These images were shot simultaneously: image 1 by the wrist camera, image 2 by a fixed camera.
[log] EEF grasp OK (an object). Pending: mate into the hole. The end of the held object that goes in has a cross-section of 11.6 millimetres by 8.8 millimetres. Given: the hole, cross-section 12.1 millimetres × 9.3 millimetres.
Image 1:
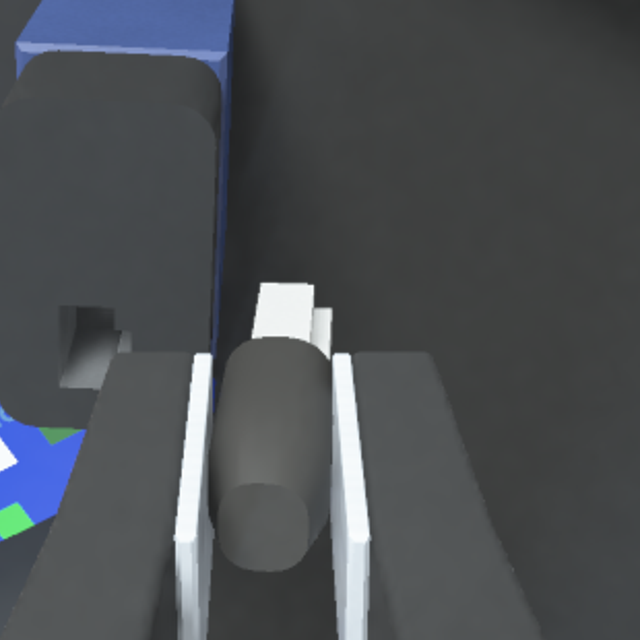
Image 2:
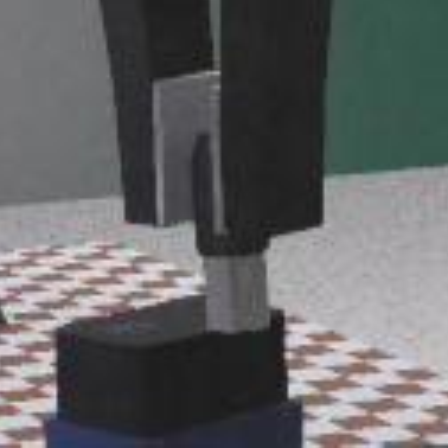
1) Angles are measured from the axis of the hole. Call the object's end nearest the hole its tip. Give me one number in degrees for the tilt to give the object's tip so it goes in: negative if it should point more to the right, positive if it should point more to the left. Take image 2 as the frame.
+2°
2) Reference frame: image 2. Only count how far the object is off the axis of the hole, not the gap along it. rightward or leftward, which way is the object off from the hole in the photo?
rightward
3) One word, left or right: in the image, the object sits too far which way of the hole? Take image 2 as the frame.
right
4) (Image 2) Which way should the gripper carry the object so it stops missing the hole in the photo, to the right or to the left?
It should carry it to the left.
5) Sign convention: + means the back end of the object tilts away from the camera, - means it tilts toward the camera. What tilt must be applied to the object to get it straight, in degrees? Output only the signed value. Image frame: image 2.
-4
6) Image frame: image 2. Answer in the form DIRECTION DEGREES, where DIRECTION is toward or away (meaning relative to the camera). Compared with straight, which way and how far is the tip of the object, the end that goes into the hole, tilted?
toward 4
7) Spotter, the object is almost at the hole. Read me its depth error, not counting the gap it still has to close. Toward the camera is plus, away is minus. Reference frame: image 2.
+13.2 mm
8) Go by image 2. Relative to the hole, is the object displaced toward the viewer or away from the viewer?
Toward the viewer
